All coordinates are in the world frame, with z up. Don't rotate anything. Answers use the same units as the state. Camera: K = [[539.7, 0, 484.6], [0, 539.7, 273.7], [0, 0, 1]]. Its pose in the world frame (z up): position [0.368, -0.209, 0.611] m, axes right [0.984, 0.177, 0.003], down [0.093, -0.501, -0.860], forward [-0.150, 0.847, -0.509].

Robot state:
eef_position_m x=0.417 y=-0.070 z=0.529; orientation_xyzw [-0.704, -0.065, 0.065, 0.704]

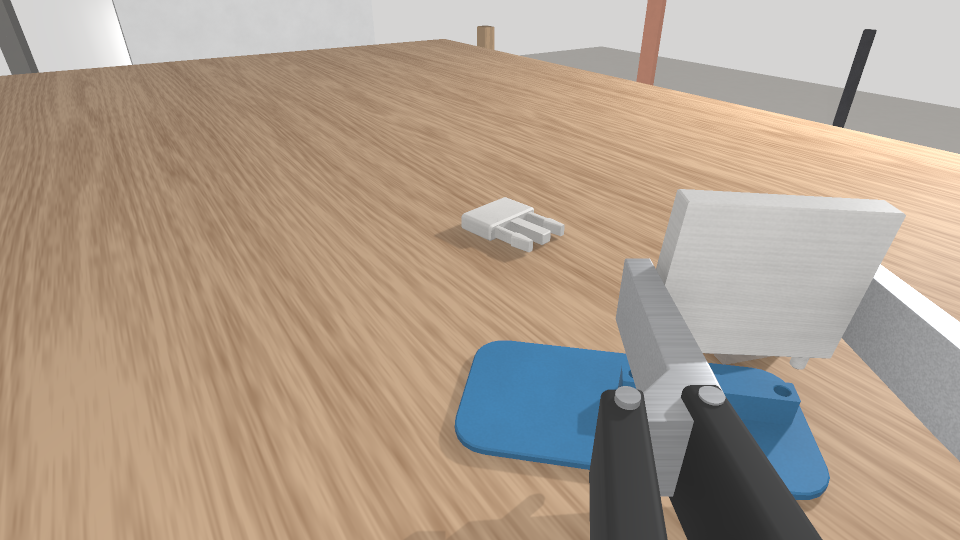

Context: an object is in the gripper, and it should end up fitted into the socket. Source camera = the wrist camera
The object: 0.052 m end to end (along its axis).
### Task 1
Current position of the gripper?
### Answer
x=0.417 y=-0.070 z=0.529

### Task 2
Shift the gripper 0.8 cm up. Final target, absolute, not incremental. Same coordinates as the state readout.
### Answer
x=0.417 y=-0.070 z=0.537
